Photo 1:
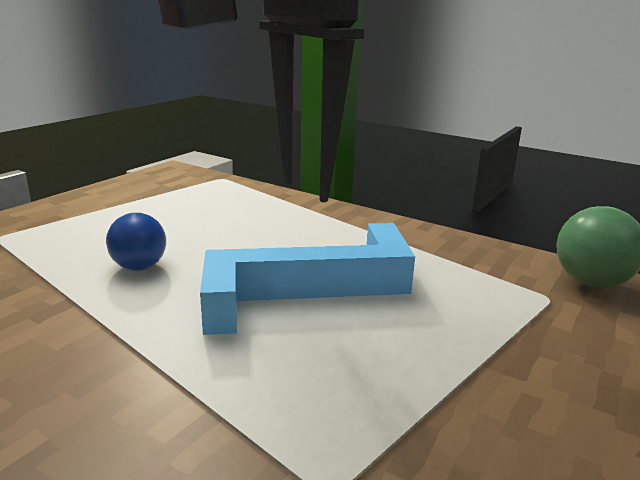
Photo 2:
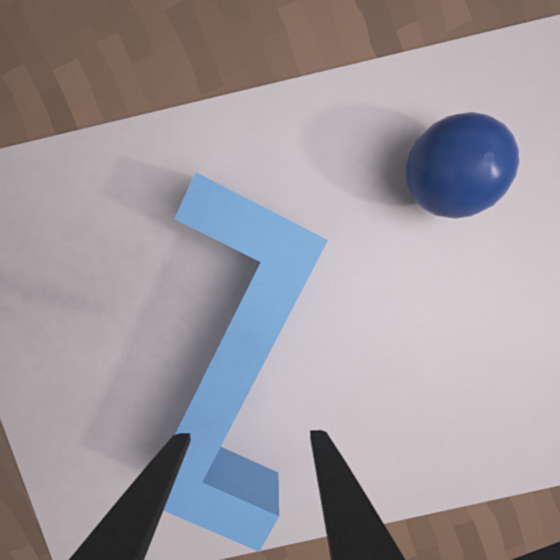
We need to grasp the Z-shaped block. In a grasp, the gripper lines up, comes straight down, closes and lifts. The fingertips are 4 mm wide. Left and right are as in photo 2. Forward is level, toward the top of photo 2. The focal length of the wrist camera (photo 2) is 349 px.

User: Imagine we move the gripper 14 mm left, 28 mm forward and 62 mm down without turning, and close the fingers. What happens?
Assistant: A finger hits the Z-shaped block on the way in.
